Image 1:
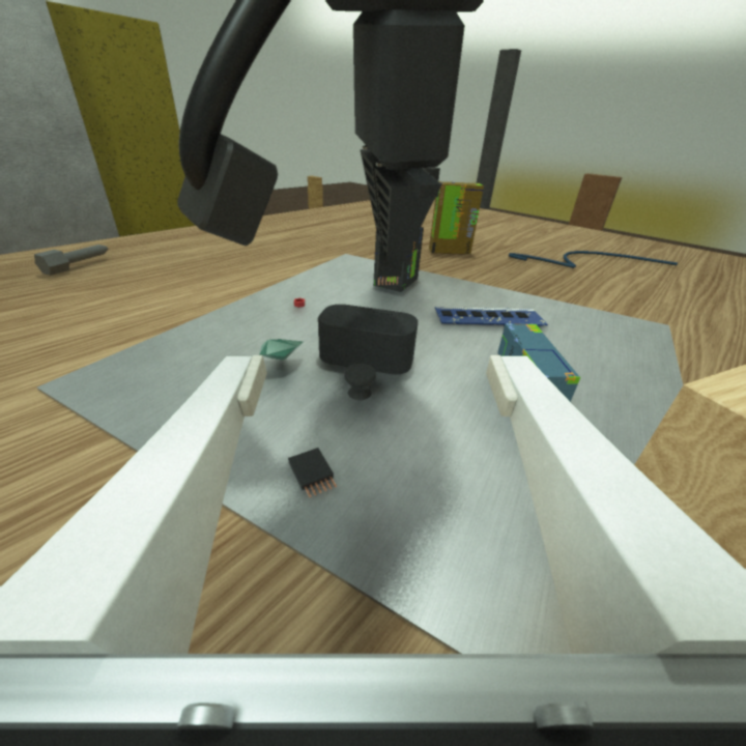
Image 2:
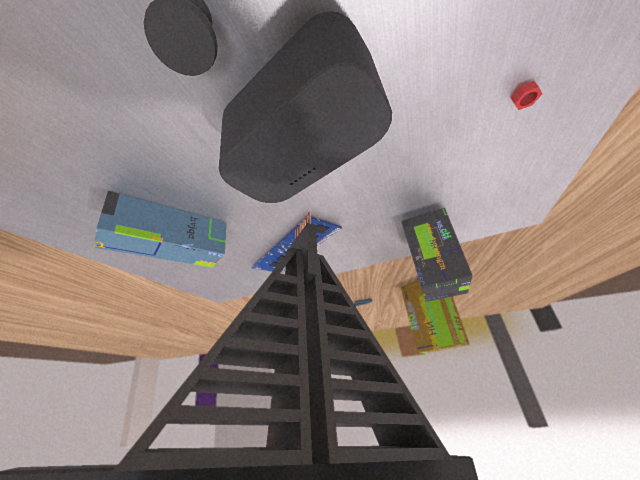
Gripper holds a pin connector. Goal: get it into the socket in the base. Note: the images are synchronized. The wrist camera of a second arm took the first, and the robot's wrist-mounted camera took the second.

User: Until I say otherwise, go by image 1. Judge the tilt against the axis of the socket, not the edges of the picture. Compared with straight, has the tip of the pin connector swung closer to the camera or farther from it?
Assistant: farther
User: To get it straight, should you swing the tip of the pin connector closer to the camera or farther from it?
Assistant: closer
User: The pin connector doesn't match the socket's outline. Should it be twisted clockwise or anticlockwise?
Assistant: clockwise
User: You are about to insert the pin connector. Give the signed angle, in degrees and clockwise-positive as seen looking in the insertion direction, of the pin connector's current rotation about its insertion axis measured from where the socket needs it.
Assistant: -26°
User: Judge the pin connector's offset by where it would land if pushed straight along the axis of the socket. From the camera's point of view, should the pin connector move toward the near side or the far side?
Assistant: Toward the far side.
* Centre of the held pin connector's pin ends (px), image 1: (387, 284)
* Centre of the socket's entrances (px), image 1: (382, 313)
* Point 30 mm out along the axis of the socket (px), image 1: (385, 272)
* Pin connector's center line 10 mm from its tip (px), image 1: (389, 270)
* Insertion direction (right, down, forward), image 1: [-0.04, 0.83, 0.55]
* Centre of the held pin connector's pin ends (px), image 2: (302, 221)
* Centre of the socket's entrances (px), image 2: (302, 176)
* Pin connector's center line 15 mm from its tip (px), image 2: (302, 255)
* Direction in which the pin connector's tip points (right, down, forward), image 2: [-0.02, -0.87, 0.50]
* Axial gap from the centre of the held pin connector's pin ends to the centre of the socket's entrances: 22.0 mm
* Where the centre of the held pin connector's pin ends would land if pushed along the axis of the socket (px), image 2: (298, 178)
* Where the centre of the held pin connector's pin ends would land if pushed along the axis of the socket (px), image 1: (385, 314)
